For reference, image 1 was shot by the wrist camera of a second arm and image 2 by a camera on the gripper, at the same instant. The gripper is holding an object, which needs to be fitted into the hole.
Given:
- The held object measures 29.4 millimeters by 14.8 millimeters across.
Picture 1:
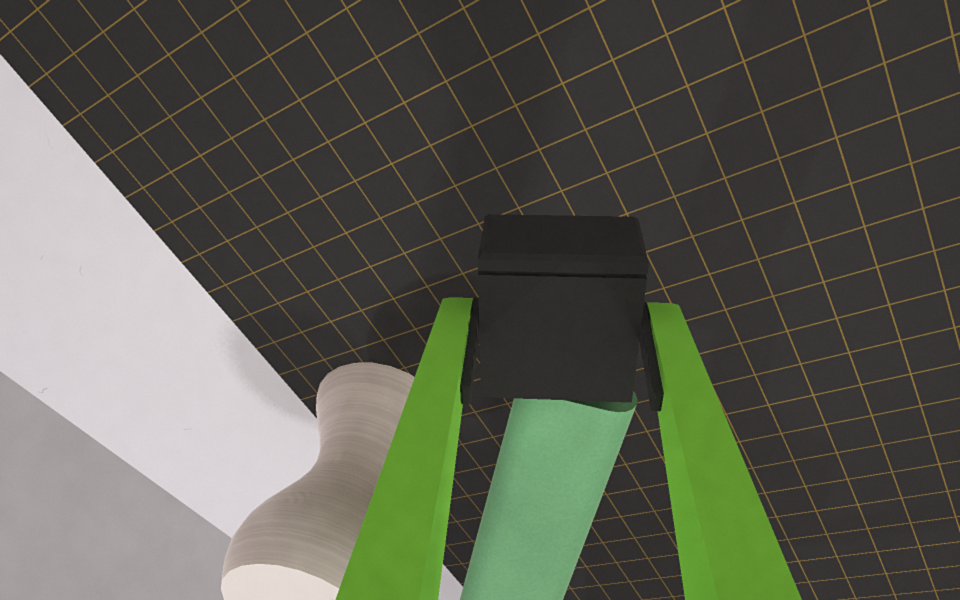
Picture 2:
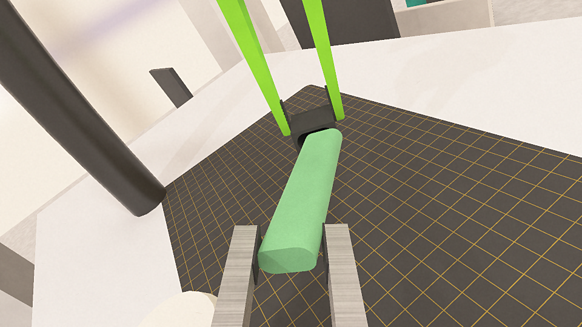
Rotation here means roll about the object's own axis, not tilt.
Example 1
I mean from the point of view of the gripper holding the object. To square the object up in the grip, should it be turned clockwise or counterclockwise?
clockwise
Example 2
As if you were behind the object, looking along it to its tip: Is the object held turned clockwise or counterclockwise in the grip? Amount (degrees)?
counterclockwise, 20°
